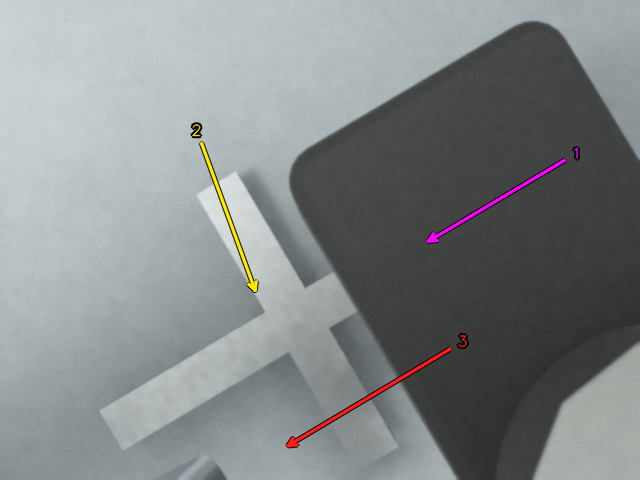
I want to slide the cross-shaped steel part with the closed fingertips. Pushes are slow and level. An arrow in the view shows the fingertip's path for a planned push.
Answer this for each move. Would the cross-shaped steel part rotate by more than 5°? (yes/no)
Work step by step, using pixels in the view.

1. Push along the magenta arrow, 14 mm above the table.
Center of mass: [297, 318]
Path: [564, 160] to [428, 241]
The line of the push goes through the center of mass.
That leaves almost no lever to turn it.
Answer: no
